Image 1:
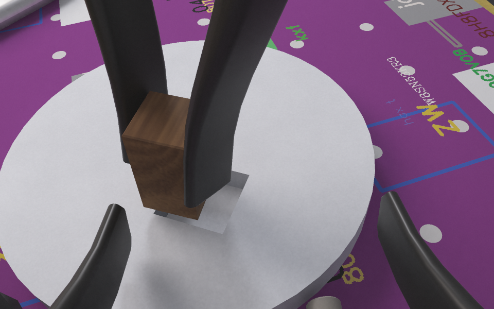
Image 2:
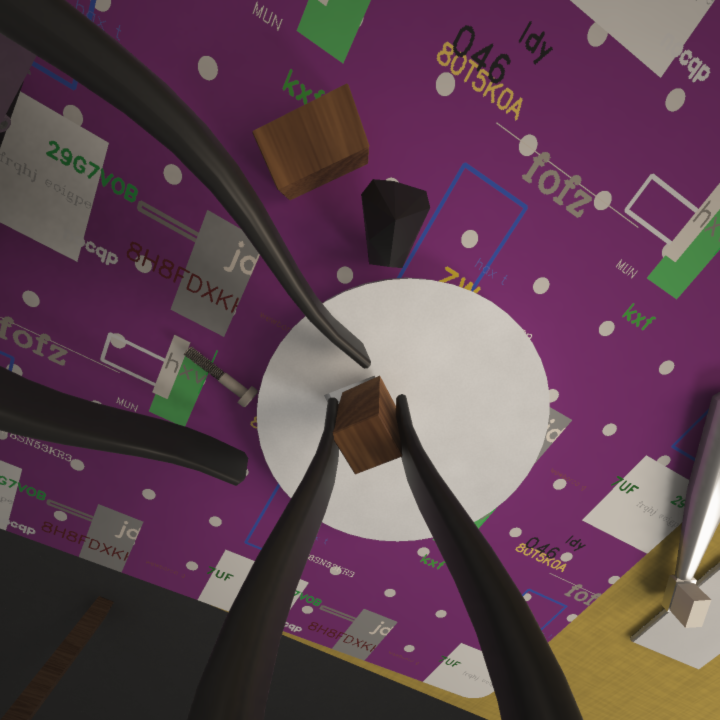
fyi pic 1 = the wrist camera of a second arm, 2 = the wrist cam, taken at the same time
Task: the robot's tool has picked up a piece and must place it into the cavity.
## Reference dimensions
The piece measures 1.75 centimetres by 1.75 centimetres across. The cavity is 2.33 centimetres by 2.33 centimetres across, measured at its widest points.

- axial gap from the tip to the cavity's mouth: 2 mm
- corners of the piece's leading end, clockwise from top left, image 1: [166, 165], [214, 176], [197, 219], [145, 206]
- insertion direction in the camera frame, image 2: [-0.01, -0.31, 0.95]
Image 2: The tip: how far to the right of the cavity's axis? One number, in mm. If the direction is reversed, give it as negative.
5
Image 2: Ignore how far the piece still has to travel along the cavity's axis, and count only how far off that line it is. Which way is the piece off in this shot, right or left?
It's off to the right.
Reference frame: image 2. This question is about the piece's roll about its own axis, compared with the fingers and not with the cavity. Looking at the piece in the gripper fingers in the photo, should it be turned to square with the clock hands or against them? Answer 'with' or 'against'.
with
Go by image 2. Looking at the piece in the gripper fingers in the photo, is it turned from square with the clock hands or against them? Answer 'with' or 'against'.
against
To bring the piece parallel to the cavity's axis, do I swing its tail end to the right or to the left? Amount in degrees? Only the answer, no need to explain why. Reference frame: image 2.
4° right
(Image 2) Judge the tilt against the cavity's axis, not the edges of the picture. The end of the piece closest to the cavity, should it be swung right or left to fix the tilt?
It should be swung left.
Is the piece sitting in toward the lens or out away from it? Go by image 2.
in
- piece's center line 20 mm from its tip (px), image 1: [173, 150]
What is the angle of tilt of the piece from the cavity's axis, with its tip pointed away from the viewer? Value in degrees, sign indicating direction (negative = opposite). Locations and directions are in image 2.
-2
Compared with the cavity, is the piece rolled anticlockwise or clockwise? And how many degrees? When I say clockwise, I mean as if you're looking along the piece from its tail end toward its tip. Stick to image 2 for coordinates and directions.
5° anticlockwise
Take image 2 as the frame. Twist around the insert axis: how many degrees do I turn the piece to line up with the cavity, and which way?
5°, clockwise
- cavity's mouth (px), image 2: [359, 408]
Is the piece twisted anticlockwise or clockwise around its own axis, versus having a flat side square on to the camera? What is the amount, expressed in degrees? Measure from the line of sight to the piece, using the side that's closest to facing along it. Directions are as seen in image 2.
31° anticlockwise
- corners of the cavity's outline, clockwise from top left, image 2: [323, 395], [374, 375], [394, 421], [345, 439]
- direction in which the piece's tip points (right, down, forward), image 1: [-0.01, 0.64, 0.77]
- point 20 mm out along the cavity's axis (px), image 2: [359, 432]
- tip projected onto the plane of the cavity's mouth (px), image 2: [370, 398]
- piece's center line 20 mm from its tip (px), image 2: [368, 425]
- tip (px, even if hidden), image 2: [370, 400]
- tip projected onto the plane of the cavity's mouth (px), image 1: [182, 195]
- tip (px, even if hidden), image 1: [180, 191]
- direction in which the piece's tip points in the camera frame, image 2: [0.06, -0.34, 0.94]
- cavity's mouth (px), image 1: [202, 193]
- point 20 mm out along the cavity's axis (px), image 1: [193, 152]
